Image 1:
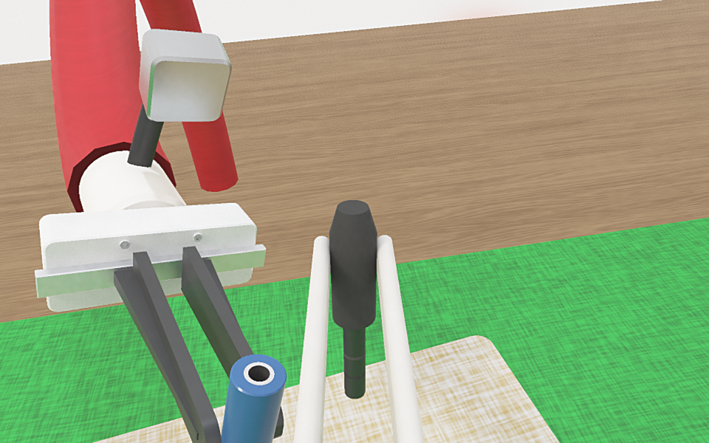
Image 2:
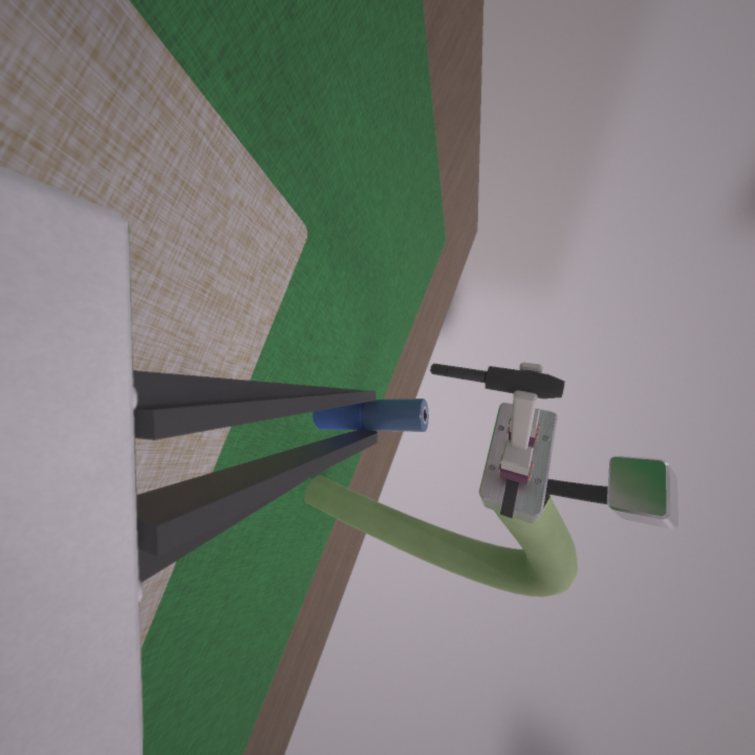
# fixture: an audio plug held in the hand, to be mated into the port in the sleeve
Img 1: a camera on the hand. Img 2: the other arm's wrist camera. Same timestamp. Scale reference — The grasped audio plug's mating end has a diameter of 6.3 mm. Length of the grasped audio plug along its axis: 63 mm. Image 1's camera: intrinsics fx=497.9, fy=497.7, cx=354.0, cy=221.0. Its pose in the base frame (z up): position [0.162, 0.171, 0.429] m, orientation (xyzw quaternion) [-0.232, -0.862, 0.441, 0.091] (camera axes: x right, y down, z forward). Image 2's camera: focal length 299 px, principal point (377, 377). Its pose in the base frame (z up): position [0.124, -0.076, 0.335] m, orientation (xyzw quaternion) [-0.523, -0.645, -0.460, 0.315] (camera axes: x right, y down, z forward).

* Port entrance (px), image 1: (259, 373)
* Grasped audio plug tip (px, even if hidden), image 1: (354, 393)
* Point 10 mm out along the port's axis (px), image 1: (263, 348)
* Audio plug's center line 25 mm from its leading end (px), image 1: (354, 329)
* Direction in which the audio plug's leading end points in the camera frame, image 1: [0.01, 0.87, 0.48]
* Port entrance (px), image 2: (425, 415)
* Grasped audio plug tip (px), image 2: (431, 368)
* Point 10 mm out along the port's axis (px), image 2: (445, 415)
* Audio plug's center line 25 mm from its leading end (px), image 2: (477, 375)
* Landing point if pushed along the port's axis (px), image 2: (430, 368)
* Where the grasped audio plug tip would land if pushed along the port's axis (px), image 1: (354, 394)

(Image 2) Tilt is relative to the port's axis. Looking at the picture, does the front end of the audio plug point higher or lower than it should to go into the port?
higher

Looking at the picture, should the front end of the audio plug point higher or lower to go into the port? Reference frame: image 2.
lower

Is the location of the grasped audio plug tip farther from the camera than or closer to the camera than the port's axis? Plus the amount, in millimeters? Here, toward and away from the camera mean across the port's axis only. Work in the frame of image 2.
16.2 mm farther

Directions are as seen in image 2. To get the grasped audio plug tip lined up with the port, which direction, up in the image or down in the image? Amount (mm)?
24.6 mm down

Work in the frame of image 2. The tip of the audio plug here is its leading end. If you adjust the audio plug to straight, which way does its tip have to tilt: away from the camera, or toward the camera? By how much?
Toward the camera, 6 degrees

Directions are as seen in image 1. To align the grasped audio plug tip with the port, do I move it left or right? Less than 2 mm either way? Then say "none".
Left

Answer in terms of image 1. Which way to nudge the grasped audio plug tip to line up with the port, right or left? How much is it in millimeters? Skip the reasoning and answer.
29.4 mm left

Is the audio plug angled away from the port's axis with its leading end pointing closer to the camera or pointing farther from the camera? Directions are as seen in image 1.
Farther

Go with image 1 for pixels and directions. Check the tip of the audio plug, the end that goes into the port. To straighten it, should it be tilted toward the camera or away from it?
Toward the camera
